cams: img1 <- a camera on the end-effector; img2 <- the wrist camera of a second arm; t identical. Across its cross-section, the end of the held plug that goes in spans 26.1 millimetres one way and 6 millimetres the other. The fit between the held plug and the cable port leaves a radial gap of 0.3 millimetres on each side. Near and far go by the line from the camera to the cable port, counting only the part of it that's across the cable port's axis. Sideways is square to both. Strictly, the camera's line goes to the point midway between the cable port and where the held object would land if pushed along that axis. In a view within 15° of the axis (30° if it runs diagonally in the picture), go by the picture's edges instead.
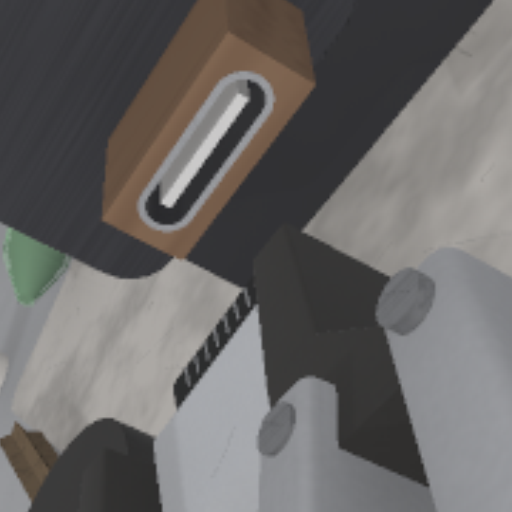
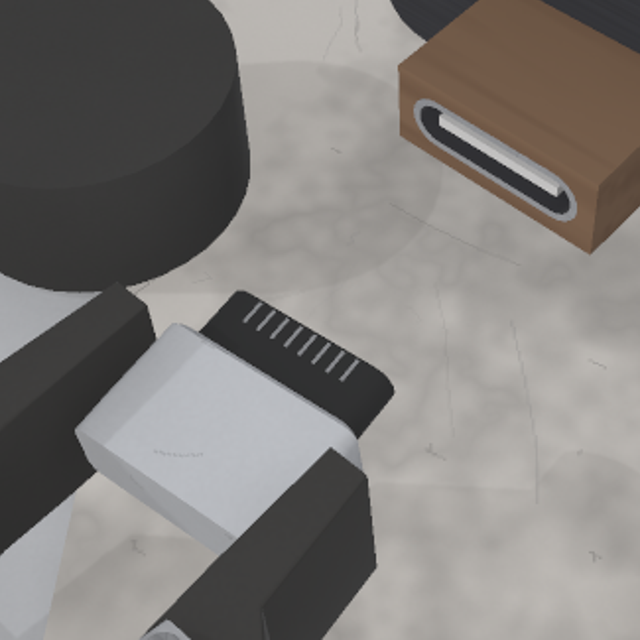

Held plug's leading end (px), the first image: x=239, y=329
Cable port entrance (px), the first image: x=203, y=155
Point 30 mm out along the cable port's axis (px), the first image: x=207, y=281
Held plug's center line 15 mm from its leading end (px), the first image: x=259, y=408
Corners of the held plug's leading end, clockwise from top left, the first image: x=278, y=239, x=319, y=259, x=204, y=408, x=165, y=393
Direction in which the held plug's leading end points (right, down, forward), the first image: [-0.09, -0.67, 0.73]
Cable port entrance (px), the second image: x=492, y=159
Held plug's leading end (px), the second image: x=313, y=341
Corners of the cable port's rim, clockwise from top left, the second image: x=420, y=98, x=570, y=189, x=567, y=221, x=421, y=130
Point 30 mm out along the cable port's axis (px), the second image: x=345, y=290
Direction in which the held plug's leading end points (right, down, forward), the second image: [0.59, -0.65, 0.48]
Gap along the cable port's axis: 36.2 mm
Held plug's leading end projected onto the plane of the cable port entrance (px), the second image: x=491, y=180
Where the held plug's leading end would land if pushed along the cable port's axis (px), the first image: x=229, y=171
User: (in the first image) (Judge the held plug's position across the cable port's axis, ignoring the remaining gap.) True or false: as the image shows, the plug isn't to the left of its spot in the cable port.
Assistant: True
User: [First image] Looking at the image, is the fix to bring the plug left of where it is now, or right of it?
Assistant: The fix is to bring it left.
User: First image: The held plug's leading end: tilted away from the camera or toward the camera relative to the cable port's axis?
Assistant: Away
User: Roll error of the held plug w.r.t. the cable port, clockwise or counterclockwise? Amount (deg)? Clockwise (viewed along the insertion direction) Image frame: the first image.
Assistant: 0°
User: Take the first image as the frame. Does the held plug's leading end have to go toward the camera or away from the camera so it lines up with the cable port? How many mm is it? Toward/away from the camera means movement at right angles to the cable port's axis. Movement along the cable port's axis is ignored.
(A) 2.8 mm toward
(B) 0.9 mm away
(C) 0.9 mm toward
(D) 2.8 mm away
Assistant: A
